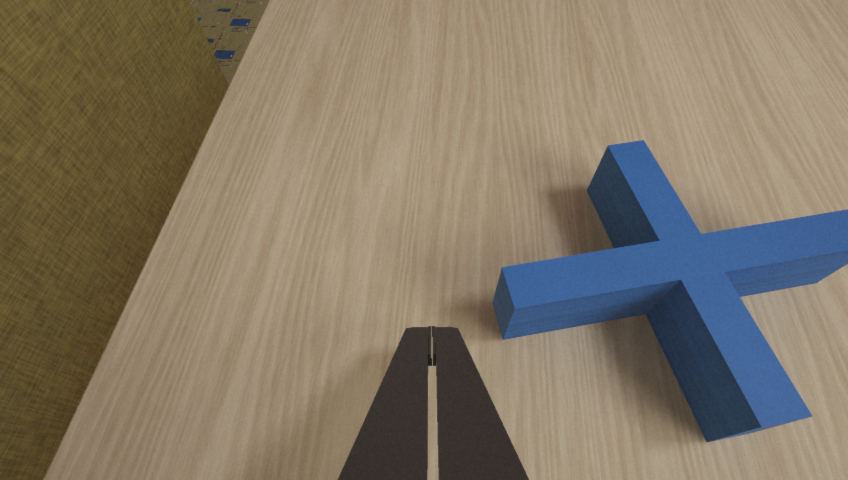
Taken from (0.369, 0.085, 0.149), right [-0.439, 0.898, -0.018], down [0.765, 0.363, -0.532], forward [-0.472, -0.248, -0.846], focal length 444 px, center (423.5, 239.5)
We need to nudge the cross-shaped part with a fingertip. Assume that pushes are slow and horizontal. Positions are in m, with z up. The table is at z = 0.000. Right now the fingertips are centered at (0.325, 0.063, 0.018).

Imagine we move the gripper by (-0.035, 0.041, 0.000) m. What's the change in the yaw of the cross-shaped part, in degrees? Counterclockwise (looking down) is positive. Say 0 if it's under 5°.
0

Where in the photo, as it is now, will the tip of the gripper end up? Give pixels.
(592, 290)

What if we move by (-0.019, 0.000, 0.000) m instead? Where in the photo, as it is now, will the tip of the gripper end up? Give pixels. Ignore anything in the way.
(456, 282)

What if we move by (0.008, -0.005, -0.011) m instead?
(407, 356)
